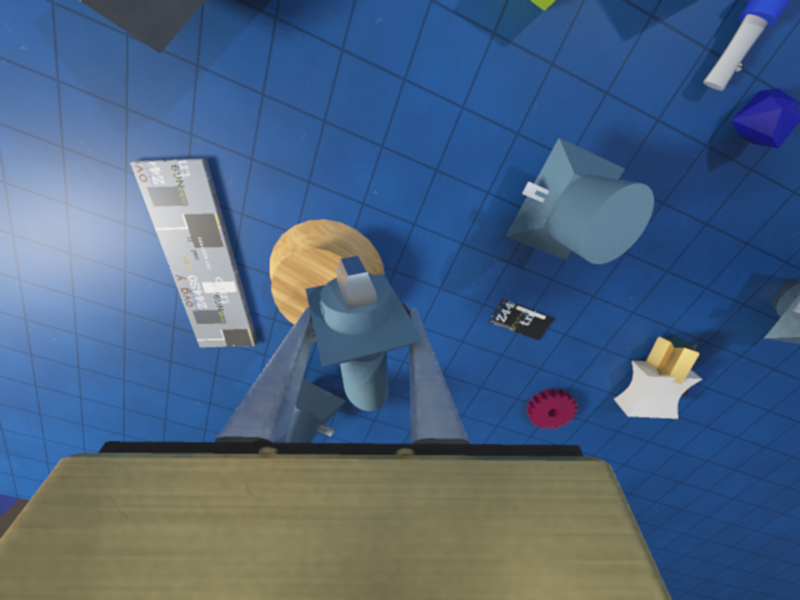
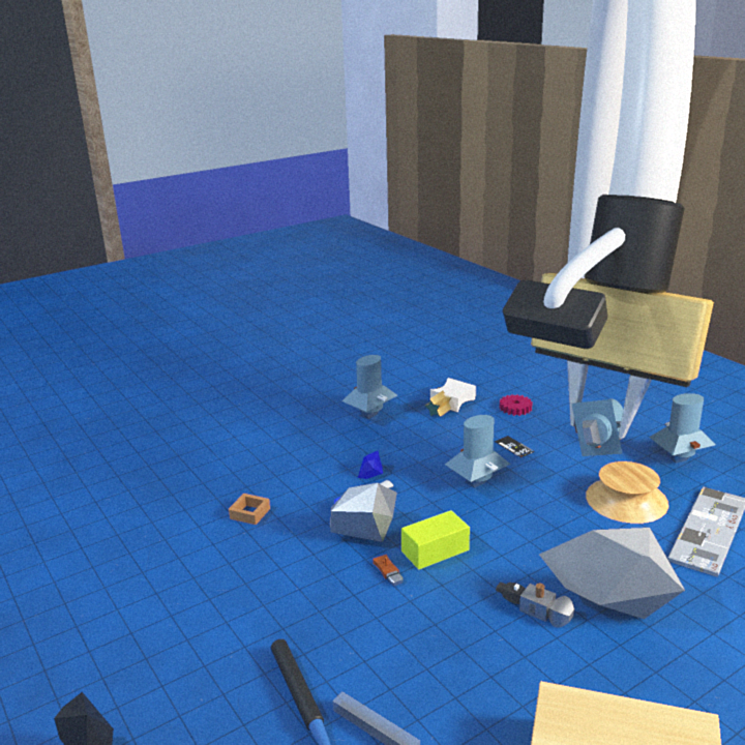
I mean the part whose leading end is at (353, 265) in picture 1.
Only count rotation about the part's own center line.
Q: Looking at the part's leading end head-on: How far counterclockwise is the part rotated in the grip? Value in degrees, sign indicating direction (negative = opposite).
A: 20

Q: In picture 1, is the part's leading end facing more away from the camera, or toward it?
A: Toward

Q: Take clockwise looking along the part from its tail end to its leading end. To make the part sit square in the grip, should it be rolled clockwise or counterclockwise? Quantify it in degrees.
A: Counterclockwise, 20°
